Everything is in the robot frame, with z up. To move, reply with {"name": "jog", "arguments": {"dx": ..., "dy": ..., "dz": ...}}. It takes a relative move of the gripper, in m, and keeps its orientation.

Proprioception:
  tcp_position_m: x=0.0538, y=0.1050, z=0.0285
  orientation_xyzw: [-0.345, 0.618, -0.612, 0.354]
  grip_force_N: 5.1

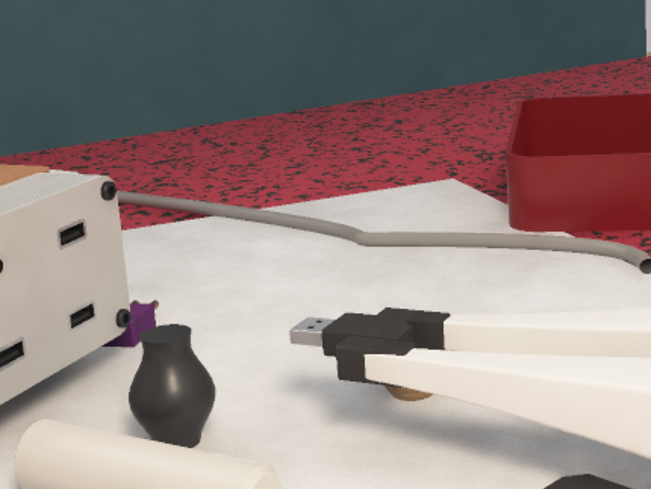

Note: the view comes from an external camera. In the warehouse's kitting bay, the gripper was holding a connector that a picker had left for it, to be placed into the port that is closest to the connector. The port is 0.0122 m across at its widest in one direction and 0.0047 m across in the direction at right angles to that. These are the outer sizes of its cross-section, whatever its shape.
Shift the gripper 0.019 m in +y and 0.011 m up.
{"name": "jog", "arguments": {"dx": 0.0000, "dy": 0.0190, "dz": 0.0110}}
